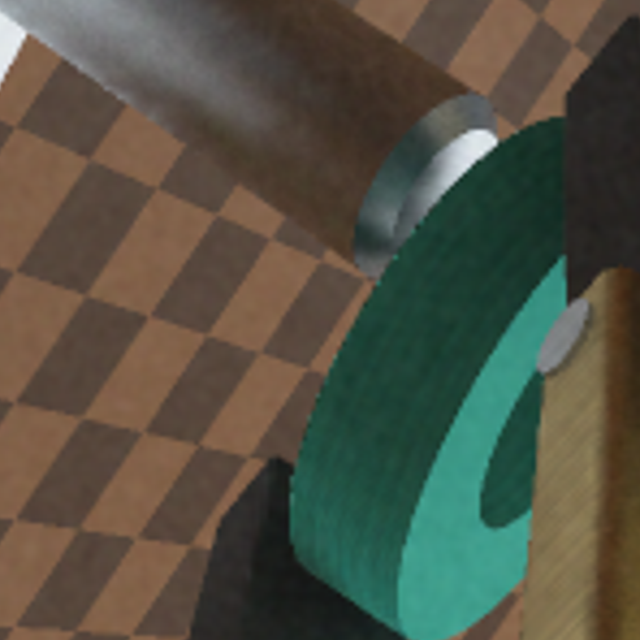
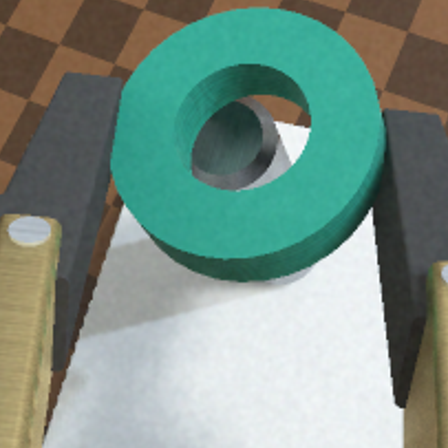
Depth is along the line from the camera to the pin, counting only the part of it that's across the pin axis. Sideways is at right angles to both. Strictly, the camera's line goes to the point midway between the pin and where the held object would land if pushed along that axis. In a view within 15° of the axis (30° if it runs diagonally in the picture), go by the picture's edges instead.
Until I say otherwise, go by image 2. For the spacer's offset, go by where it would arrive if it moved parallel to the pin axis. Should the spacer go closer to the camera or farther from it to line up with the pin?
Farther
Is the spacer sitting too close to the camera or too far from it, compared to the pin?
Too close
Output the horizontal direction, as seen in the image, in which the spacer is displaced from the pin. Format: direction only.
right
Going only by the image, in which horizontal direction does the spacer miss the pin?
Rightward
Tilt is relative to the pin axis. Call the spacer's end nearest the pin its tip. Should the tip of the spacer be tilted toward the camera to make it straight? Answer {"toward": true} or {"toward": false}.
{"toward": false}
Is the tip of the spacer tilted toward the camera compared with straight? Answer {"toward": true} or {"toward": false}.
{"toward": true}
